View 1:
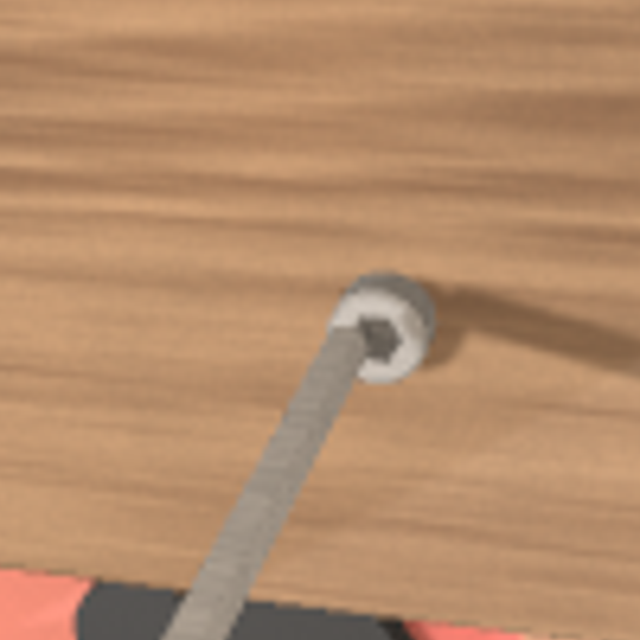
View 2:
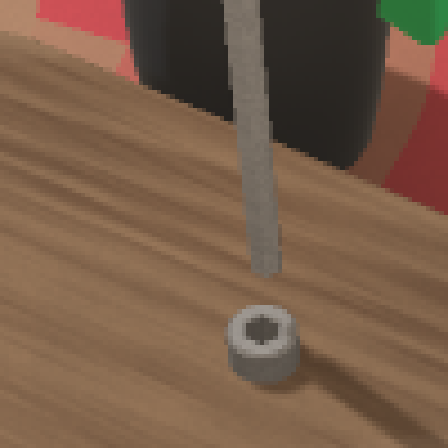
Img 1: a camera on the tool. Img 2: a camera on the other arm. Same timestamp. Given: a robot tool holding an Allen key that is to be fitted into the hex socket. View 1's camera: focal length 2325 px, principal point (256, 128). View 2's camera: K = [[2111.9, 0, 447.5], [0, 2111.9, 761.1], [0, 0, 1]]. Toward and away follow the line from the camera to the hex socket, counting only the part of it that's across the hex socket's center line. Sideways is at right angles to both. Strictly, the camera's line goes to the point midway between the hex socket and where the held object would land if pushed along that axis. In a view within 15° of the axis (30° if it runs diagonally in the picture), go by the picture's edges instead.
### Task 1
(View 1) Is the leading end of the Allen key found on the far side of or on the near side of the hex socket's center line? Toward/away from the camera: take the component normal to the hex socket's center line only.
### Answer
near side

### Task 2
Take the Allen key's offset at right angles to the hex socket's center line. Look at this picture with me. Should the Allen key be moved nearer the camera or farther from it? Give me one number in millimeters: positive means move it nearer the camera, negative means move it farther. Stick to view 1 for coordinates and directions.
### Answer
-2 mm

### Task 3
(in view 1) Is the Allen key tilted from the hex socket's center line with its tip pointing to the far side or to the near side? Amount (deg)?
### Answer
1° to the near side

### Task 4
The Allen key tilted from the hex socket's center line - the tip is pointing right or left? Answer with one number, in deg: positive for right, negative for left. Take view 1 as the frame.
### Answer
-1

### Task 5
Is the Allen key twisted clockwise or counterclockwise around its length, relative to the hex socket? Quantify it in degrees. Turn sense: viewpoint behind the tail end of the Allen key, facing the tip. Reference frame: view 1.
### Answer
Unclear from this view: somewhere between 7° clockwise and 26° counterclockwise. I'd look again from closer, or from another side.

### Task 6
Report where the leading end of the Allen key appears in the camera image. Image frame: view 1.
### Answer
(347, 344)

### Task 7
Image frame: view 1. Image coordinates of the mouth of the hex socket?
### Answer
(375, 340)

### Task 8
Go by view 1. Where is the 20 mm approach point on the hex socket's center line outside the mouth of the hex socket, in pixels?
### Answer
(309, 464)

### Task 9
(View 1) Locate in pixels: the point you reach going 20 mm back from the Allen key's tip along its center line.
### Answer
(275, 482)

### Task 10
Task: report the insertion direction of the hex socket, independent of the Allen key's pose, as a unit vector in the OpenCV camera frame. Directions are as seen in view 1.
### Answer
[0.26, -0.32, 0.91]

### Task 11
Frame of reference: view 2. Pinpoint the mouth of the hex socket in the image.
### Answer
(262, 329)

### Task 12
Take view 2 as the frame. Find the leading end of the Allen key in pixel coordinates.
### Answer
(266, 266)

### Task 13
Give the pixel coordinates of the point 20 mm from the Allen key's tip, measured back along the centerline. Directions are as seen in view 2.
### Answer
(252, 116)

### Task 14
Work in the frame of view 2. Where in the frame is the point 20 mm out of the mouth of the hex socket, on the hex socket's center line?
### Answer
(250, 185)

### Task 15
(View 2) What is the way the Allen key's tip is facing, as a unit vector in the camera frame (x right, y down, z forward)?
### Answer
[-0.01, 0.48, 0.88]

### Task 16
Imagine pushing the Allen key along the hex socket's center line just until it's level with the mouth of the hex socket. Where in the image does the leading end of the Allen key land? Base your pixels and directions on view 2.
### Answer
(270, 311)

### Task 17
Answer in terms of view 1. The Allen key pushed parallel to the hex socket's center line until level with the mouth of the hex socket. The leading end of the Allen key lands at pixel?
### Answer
(367, 308)

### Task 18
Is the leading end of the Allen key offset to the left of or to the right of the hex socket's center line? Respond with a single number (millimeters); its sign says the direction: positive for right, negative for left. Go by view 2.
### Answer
1

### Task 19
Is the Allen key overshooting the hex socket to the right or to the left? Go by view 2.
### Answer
right
